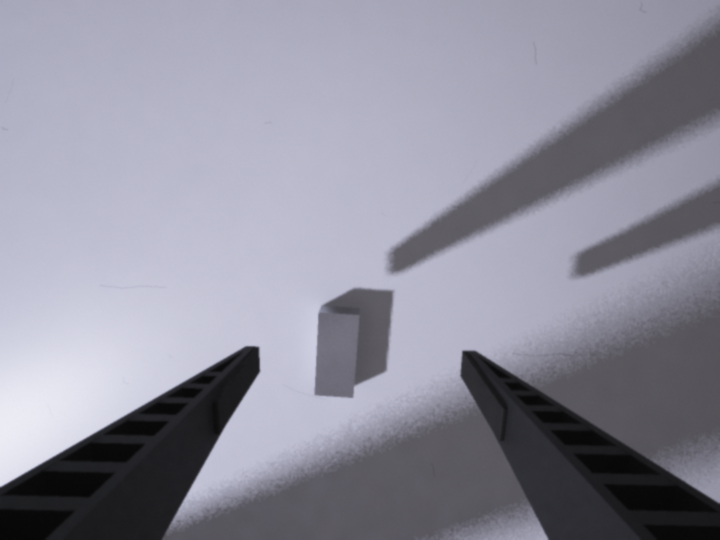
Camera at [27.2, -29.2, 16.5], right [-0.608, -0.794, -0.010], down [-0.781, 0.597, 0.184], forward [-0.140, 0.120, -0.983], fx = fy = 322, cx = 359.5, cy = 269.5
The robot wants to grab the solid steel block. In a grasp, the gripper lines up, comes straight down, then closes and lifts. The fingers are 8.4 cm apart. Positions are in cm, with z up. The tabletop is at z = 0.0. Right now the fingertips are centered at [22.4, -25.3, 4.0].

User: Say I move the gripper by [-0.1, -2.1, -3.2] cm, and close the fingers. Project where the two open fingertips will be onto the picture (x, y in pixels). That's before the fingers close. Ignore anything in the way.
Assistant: [312, 309] and [477, 312]

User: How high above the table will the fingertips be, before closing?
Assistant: 0.8 cm

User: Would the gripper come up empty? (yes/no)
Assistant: yes

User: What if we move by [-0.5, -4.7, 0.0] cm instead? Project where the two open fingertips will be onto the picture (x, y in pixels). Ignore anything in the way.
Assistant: [355, 303] and [564, 307]

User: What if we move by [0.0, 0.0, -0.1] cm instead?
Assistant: [261, 357] and [459, 361]

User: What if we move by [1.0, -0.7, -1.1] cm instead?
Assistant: [265, 321] and [454, 325]
